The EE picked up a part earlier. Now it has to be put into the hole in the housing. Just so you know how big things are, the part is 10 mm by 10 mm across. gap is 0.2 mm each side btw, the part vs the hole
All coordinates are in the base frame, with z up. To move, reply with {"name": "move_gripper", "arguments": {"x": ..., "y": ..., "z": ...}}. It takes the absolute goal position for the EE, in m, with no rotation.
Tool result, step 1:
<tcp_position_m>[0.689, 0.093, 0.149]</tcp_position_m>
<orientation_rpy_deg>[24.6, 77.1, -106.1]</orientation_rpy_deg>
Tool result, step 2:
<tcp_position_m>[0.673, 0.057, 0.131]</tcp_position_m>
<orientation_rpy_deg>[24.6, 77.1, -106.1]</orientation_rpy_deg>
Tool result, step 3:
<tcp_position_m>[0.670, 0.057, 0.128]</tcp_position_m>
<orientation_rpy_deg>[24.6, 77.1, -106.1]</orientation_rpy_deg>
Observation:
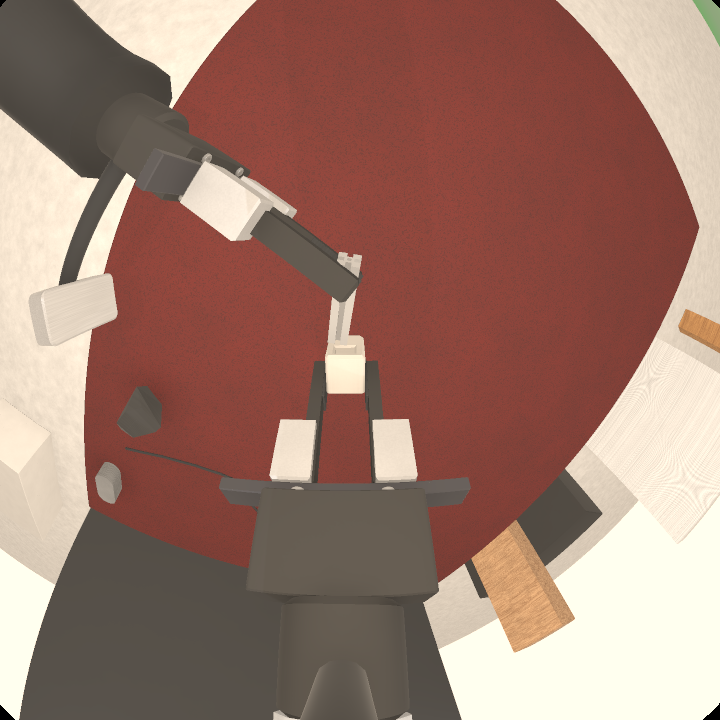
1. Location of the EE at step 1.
[0.689, 0.093, 0.149]
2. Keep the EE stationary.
{"name": "move_gripper", "arguments": {"x": 0.670, "y": 0.057, "z": 0.128}}
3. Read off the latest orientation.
[24.6, 77.1, -106.1]
